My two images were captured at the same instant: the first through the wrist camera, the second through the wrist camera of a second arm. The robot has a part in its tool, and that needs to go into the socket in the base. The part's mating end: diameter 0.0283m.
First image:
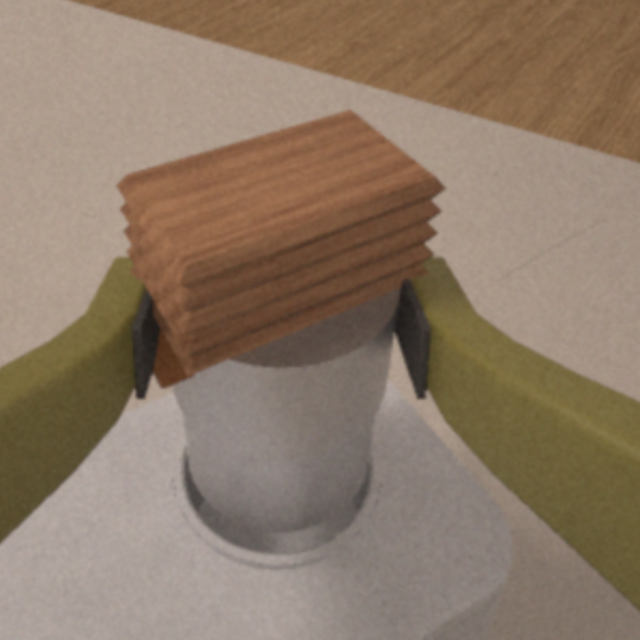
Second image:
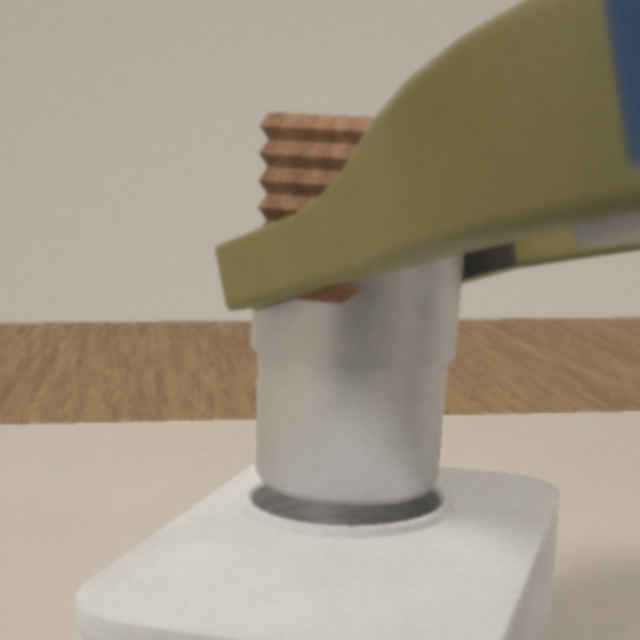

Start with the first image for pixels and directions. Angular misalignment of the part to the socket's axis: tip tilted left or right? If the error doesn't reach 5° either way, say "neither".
neither

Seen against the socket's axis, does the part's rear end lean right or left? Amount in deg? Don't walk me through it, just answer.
Right, 1°

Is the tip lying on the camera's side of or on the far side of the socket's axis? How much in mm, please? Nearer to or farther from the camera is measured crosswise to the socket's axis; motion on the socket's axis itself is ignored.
0 mm

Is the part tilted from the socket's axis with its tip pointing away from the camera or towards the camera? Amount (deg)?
Away, 2°

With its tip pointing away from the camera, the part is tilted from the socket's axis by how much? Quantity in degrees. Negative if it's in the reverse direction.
2
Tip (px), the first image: (278, 448)
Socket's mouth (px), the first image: (277, 460)
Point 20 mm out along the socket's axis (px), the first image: (276, 374)
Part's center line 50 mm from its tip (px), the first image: (280, 194)
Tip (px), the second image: (346, 477)
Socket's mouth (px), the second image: (346, 494)
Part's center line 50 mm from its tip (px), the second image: (364, 138)
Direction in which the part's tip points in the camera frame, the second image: [-0.05, 0.94, 0.33]
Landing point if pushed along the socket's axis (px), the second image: (346, 494)
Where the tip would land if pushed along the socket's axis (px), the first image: (278, 459)
